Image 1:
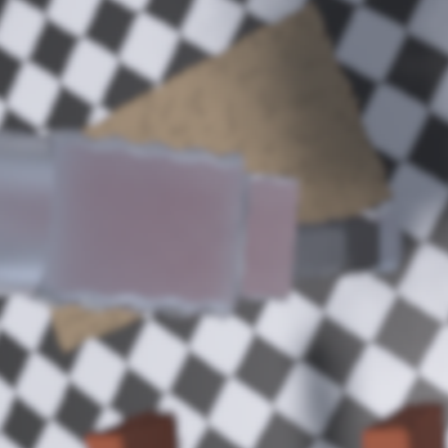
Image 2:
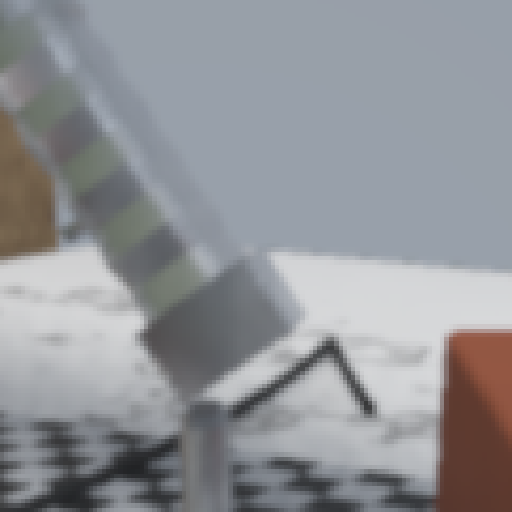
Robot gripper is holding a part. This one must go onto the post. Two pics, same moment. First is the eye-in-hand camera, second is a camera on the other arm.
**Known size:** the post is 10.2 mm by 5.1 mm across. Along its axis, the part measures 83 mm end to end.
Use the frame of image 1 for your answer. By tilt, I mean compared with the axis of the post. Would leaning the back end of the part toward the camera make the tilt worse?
No

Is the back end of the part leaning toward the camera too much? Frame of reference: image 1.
No

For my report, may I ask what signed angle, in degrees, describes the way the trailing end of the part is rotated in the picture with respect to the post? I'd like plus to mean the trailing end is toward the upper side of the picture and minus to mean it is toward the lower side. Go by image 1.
+9°

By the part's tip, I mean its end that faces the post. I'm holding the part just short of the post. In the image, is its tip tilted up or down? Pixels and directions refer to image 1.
Down

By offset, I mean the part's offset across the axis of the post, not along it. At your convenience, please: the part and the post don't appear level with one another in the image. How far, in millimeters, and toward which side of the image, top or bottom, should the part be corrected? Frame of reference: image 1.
Toward the bottom, 2.0 mm

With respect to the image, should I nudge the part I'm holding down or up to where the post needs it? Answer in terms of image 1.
down

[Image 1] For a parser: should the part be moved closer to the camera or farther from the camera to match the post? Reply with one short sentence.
It should be moved farther from the camera.
